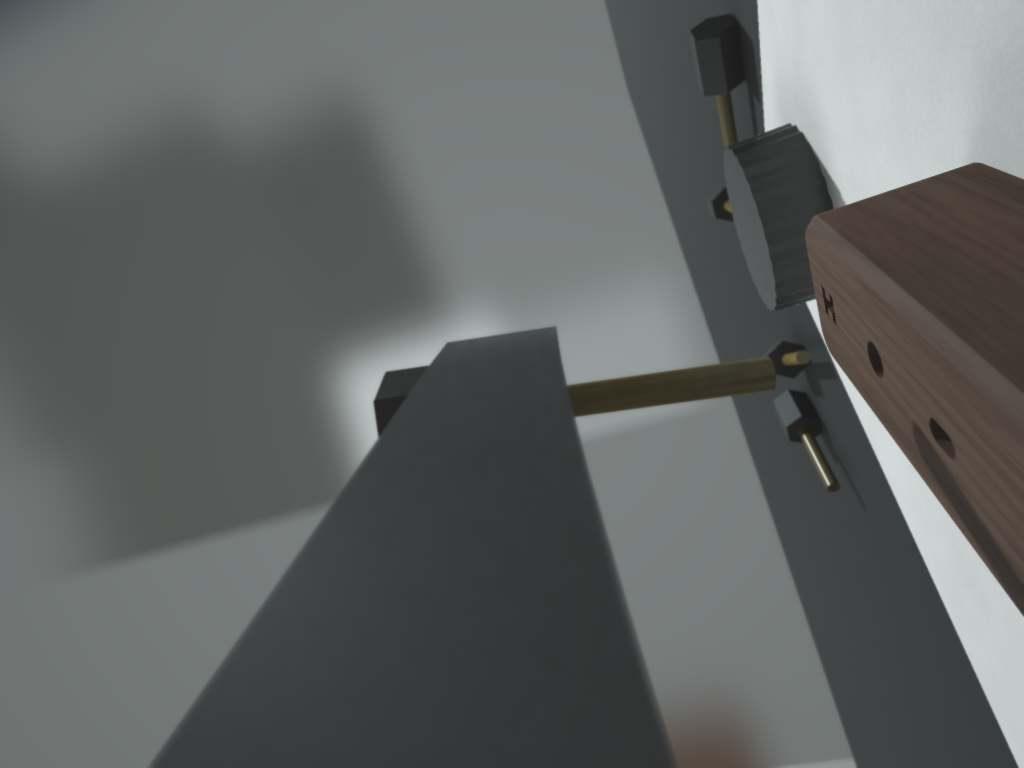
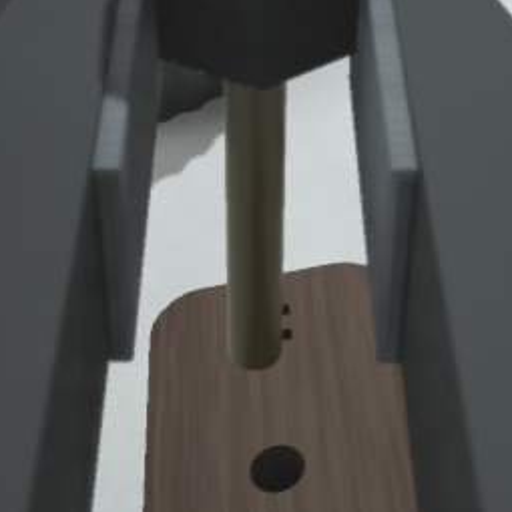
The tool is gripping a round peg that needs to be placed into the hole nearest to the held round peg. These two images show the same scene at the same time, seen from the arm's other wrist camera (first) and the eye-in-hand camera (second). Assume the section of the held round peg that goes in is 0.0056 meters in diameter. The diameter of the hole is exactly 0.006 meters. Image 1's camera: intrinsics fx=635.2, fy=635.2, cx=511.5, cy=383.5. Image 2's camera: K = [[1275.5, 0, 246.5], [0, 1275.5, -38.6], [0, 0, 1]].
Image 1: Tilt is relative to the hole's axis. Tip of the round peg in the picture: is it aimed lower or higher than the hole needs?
lower
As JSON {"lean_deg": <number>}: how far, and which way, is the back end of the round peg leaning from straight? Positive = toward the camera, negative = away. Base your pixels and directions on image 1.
{"lean_deg": 10}
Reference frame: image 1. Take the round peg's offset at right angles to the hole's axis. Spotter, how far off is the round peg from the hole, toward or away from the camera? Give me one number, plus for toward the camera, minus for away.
-2 mm
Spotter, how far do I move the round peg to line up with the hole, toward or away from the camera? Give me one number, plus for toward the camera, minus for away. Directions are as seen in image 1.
+2 mm
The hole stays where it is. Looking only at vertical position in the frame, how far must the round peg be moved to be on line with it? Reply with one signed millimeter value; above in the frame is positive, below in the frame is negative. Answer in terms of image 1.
-2 mm
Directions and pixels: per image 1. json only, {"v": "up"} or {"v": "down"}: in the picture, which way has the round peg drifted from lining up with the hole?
{"v": "up"}
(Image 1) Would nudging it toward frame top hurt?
Yes
